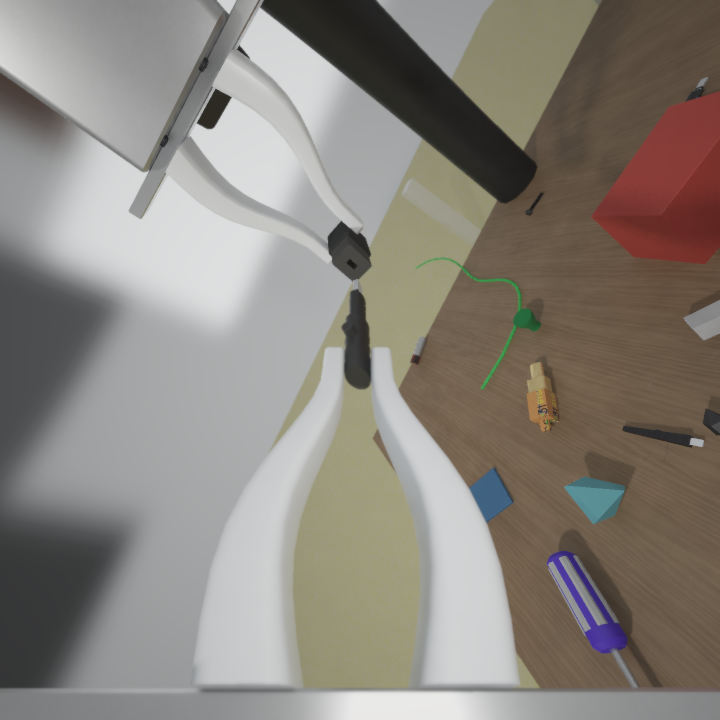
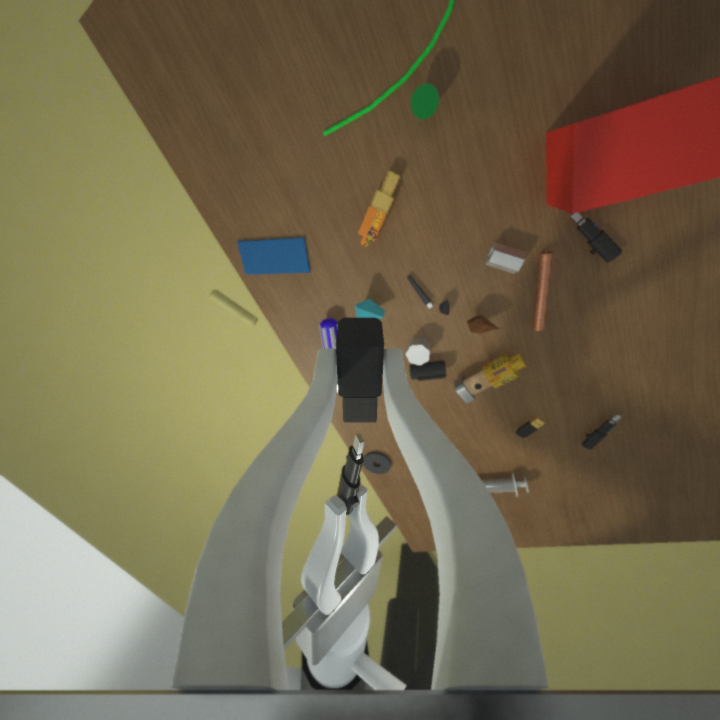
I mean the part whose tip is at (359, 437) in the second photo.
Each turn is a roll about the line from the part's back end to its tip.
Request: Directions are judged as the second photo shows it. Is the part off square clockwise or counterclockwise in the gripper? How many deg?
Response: 21.7° clockwise

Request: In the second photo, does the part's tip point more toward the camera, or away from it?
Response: Toward

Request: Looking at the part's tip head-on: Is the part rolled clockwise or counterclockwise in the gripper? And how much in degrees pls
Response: 21.7° clockwise
